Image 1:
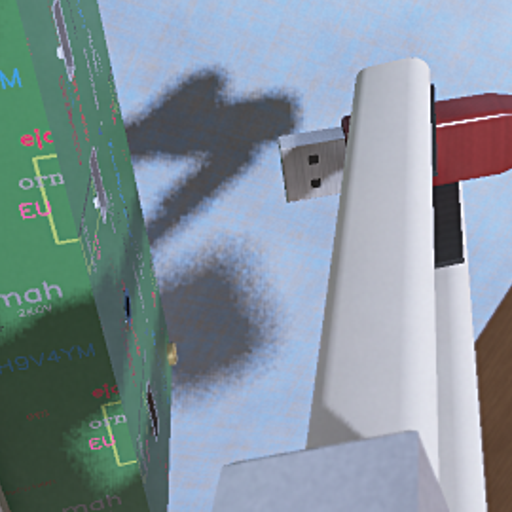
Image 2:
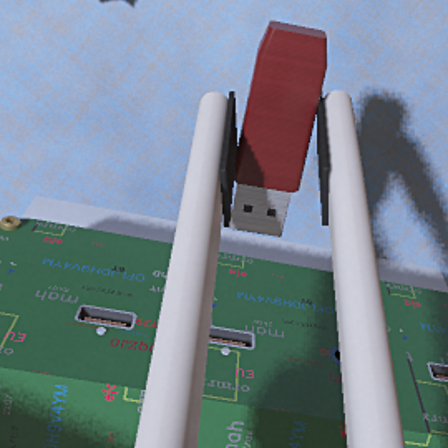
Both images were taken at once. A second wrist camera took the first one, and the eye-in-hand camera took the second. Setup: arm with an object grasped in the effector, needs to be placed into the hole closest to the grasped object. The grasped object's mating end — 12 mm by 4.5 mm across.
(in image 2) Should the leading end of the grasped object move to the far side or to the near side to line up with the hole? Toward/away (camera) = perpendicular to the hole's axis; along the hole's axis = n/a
far side
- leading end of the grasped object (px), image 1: [282, 170]
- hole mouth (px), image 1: [98, 184]
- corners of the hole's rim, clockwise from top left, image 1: [93, 147], [106, 204], [104, 221], [90, 163]
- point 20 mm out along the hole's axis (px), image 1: [214, 167]
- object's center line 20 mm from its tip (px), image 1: [389, 151]
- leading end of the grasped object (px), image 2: [255, 228]
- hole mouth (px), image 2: [226, 337]
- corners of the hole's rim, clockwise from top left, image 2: [202, 326], [252, 334], [252, 348], [200, 339]
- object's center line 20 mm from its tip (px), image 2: [272, 147]
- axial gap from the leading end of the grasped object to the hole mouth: 31.9 mm
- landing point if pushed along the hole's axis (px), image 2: [226, 348]
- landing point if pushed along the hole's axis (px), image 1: [96, 199]
